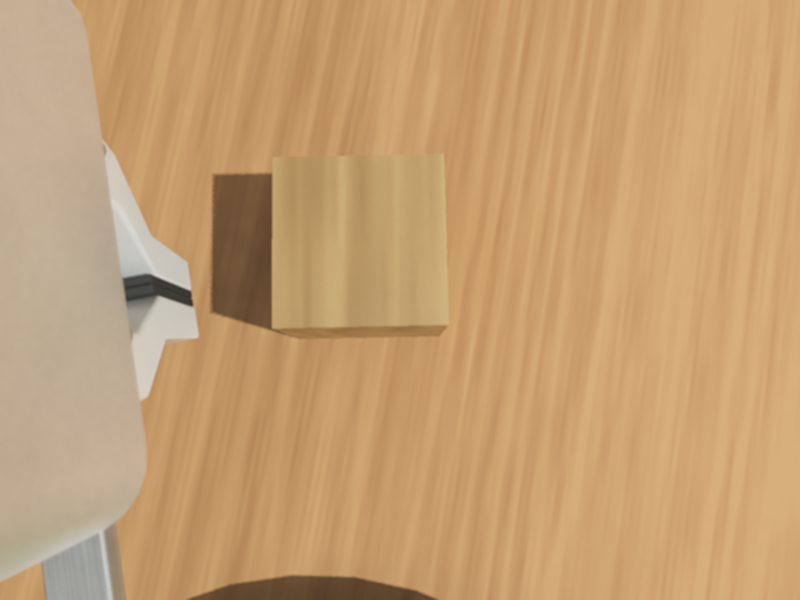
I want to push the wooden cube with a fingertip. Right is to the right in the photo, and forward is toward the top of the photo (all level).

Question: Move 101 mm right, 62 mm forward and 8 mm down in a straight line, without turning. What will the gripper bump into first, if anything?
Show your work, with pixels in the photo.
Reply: Path of the gripper's tip: (174, 302) to (521, 101)
Height above the table: 6 mm to -2 mm
After 30 mm, a finger hits the wooden cube at (272, 295).
Answer: The wooden cube
